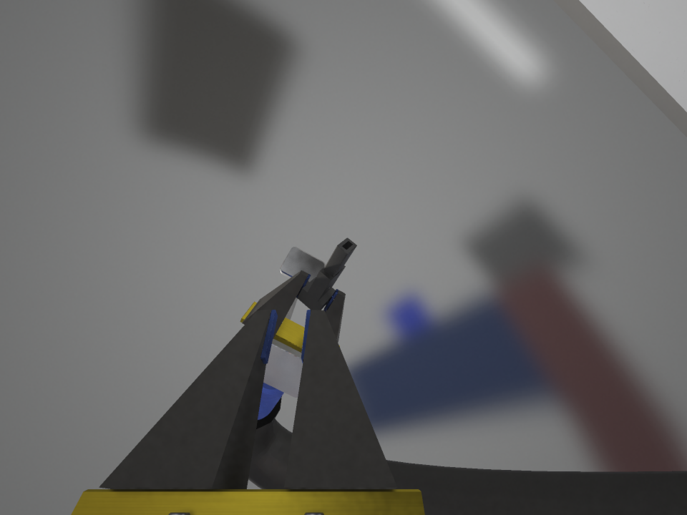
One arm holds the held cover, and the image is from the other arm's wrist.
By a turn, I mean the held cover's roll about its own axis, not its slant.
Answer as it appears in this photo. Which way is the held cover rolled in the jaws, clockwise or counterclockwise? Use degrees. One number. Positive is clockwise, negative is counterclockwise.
+16

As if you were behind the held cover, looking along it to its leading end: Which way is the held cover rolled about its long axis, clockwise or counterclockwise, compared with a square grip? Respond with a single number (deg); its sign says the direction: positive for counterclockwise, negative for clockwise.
+16

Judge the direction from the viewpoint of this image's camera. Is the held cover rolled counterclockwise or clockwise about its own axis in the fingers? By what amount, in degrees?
Clockwise, 16°

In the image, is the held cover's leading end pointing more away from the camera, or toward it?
Toward
